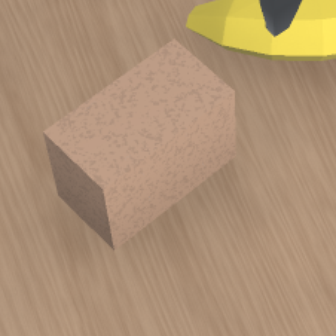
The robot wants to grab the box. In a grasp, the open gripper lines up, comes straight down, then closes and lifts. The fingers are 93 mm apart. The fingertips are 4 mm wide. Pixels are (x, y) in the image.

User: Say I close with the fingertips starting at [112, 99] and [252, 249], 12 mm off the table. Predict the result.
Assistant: It's held firmly, and lifts cleanly.
